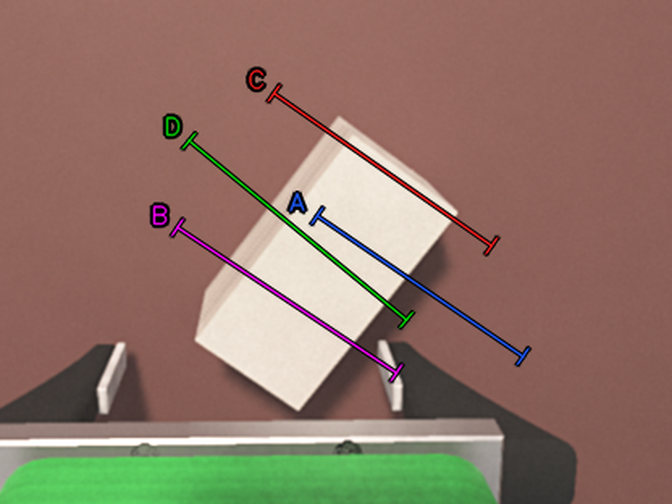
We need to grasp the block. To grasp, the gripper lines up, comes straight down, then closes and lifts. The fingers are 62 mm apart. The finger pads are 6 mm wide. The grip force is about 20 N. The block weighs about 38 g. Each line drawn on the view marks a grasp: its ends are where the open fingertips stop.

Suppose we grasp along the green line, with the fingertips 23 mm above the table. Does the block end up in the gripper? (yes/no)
yes
